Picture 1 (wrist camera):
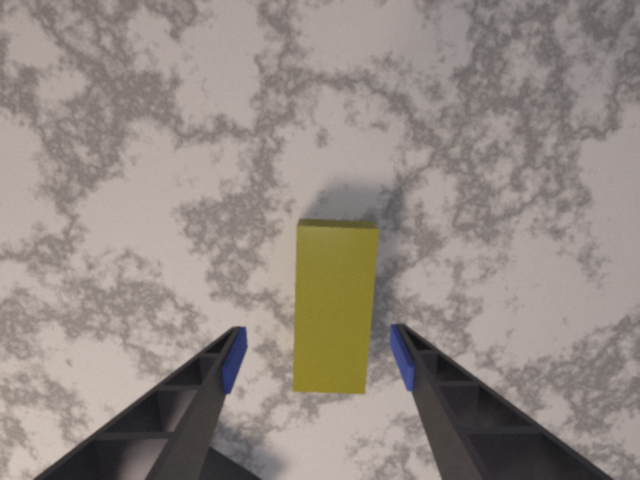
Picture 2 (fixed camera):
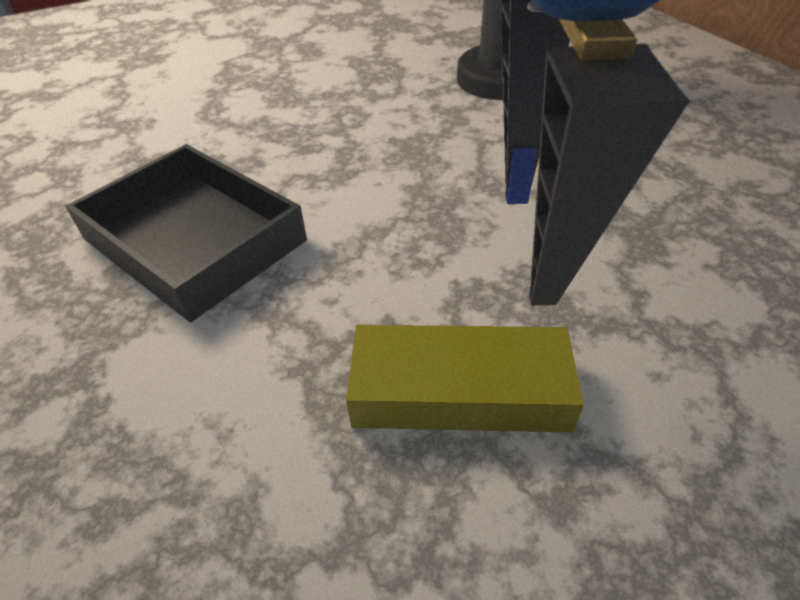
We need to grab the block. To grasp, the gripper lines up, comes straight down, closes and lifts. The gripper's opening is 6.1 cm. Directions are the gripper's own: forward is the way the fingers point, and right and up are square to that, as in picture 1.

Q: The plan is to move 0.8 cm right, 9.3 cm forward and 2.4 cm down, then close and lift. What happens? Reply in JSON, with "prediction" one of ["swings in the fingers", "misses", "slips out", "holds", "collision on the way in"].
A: {"prediction": "holds"}

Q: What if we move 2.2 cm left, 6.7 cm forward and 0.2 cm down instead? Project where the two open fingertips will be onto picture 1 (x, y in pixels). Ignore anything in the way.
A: (235, 284) and (333, 282)

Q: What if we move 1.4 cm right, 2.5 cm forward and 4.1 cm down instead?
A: (289, 381) and (404, 379)

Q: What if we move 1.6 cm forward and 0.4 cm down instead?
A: (254, 326) and (382, 324)

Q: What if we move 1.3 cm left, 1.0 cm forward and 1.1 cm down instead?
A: (226, 347) and (357, 345)
